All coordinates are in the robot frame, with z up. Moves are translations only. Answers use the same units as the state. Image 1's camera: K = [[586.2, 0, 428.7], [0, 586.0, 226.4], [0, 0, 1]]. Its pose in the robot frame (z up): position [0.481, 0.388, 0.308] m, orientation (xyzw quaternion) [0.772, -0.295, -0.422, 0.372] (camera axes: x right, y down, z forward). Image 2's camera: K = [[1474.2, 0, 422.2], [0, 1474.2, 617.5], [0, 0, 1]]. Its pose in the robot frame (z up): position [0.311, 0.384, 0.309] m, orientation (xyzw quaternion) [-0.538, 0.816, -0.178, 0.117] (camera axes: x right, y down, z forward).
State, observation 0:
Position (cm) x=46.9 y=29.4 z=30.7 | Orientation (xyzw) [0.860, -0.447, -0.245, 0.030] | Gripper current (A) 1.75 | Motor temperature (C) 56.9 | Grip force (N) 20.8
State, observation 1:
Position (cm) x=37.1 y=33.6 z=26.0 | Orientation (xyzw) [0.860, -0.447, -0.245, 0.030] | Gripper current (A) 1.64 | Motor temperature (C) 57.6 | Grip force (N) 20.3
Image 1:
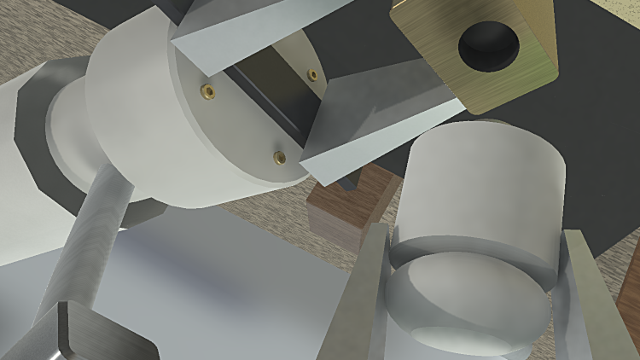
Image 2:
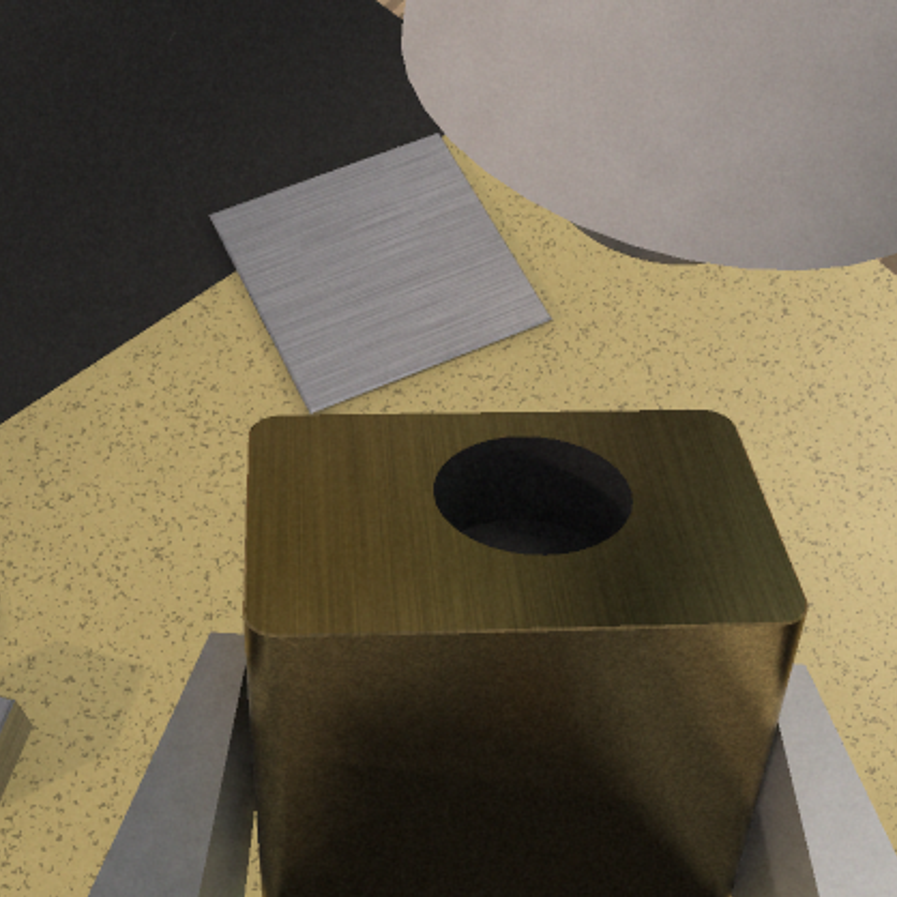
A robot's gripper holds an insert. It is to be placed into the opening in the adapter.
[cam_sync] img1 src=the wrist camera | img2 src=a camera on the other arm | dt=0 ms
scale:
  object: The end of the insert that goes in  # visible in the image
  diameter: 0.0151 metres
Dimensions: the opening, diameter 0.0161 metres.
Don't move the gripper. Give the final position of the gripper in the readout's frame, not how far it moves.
x=37.1 y=33.6 z=26.0

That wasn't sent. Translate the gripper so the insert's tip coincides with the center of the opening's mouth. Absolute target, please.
x=36.5 y=34.6 z=23.5
